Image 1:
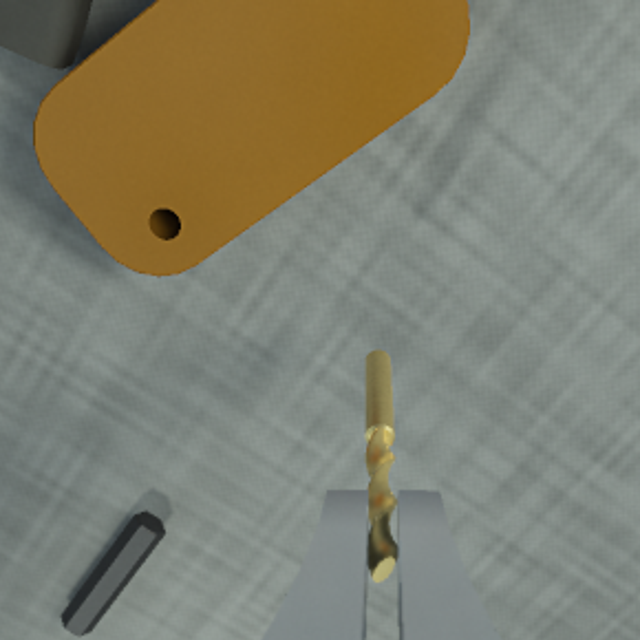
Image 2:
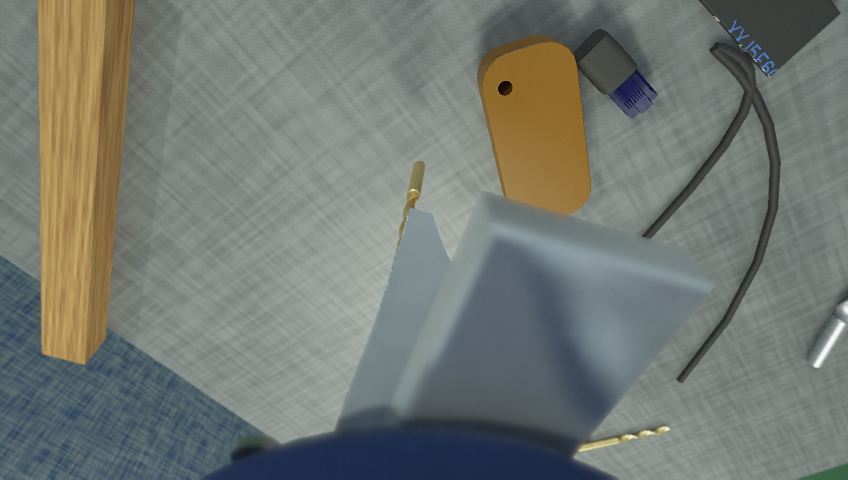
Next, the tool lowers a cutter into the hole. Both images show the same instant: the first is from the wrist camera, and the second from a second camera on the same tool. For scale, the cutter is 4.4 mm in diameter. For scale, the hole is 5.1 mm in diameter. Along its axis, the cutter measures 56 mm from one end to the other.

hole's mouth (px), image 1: [164, 224]
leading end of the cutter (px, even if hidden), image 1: [377, 360]
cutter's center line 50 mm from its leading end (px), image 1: [383, 540]
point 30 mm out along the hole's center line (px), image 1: [122, 283]
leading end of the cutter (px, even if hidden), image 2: [419, 165]
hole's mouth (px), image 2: [505, 88]
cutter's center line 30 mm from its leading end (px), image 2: [412, 202]
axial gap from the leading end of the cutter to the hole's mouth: 6 mm
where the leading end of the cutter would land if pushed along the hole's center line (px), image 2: [419, 160]
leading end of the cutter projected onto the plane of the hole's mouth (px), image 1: [378, 348]
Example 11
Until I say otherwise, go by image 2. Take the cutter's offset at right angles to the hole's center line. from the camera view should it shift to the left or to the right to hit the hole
to the right
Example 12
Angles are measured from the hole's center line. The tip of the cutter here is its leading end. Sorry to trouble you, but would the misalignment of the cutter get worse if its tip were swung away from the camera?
Yes
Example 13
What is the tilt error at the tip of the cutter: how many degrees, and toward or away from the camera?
2° away from the camera
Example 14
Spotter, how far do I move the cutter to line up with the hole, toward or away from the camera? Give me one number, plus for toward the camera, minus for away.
+16 mm
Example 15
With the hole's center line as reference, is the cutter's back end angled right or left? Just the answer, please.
left
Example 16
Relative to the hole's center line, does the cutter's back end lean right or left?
left
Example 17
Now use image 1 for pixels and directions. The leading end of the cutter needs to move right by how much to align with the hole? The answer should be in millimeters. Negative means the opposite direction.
-39
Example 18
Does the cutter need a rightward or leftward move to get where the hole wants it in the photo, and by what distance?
Leftward, 39 mm
